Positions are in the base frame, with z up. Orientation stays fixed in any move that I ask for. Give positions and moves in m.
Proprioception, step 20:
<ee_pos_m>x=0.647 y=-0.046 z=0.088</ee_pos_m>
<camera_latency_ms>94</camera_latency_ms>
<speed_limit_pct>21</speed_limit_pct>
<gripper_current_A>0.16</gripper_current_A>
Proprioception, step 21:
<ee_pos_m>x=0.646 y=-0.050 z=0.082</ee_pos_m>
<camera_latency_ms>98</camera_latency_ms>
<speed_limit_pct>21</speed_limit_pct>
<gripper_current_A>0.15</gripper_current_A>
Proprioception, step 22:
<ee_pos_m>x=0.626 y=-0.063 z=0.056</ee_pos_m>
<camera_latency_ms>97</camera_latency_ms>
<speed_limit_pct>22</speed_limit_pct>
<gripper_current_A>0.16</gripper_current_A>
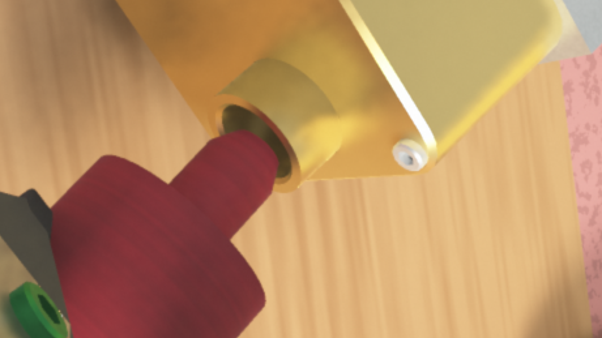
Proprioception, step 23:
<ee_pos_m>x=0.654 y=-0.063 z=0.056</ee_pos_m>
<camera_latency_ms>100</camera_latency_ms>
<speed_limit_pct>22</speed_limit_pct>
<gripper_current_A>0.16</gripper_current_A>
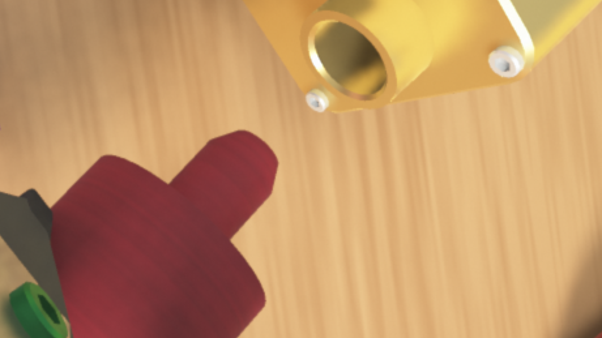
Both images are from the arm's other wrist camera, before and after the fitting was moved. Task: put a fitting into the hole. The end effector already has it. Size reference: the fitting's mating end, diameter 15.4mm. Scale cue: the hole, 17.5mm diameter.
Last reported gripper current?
0.16 A
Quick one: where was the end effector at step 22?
x=0.626 y=-0.063 z=0.056
